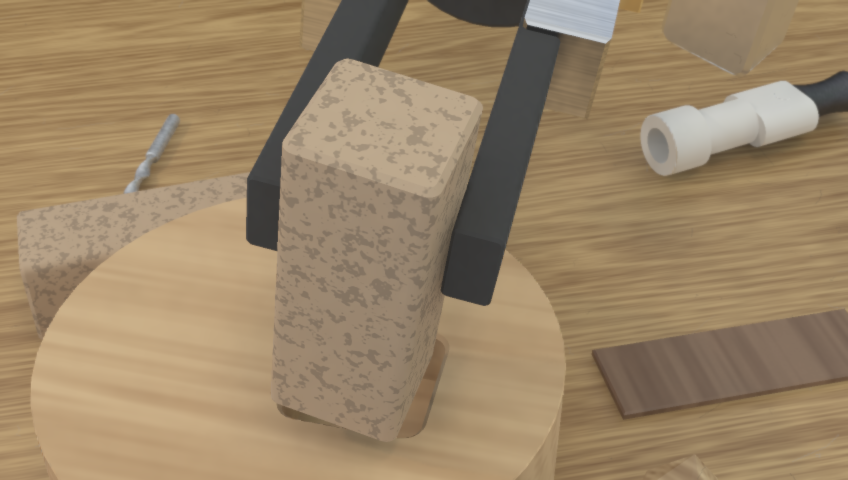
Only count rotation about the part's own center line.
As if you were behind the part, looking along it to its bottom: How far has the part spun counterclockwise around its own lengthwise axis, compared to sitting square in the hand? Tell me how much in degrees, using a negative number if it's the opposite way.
-5.1

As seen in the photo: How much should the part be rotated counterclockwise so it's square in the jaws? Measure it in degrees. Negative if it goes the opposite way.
5.1

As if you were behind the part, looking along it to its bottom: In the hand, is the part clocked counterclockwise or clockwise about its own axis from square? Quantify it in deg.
clockwise, 5.1 degrees

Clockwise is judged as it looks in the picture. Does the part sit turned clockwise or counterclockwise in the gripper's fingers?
clockwise
